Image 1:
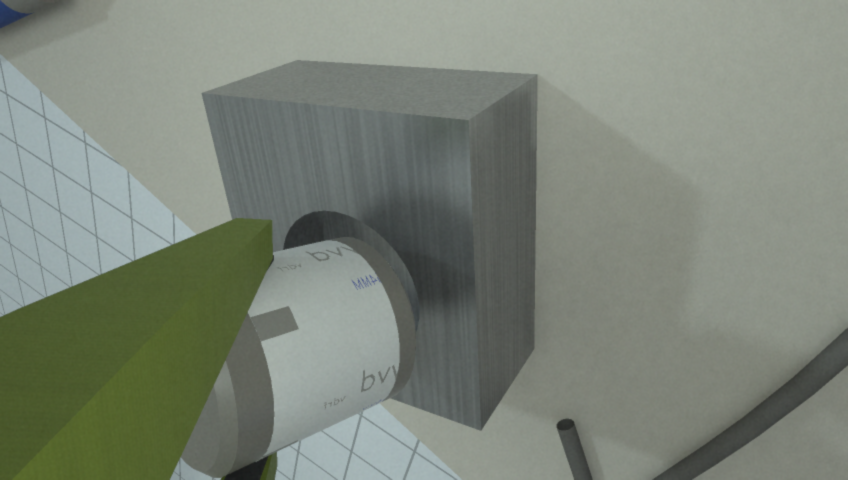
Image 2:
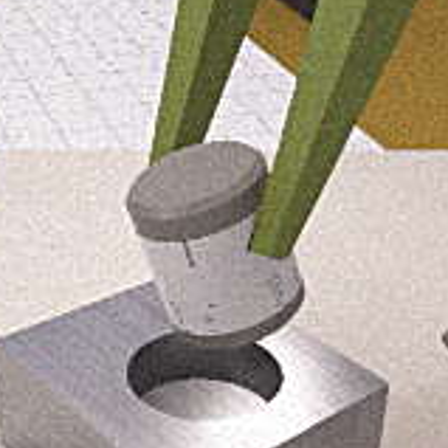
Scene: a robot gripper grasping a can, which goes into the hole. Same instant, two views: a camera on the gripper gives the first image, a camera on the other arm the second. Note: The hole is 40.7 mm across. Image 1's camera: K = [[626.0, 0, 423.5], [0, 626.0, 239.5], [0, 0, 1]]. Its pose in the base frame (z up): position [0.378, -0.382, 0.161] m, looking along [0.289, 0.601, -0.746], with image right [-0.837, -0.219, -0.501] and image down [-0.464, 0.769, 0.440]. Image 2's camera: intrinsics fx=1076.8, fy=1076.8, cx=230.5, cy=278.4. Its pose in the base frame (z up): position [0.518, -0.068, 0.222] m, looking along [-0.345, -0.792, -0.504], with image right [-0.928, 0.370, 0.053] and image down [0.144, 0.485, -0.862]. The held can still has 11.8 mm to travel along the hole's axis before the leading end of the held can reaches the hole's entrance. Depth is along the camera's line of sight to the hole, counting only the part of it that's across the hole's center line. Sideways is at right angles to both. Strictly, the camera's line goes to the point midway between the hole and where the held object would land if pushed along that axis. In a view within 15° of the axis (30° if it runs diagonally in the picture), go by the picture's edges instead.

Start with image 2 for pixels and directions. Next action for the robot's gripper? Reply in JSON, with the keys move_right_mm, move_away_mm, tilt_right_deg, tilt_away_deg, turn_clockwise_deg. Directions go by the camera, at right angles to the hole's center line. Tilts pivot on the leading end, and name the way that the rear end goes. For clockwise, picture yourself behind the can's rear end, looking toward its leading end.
{"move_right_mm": -8.3, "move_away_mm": -11.6, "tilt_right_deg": 20, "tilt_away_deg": 2, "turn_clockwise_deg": 0}

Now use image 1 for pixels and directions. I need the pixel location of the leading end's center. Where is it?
(365, 316)

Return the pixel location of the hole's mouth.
(347, 287)

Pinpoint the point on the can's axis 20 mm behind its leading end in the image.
(285, 343)

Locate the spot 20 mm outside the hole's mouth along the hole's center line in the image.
(293, 332)

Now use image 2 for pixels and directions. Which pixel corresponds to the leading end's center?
(241, 311)

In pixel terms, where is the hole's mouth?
(205, 372)

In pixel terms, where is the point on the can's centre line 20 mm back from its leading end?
(218, 248)

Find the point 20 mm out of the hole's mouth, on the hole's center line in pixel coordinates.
(208, 306)

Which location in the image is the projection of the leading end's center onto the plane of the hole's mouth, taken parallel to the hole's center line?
(238, 349)

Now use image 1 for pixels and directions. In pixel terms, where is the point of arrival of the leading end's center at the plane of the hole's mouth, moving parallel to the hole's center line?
(394, 289)
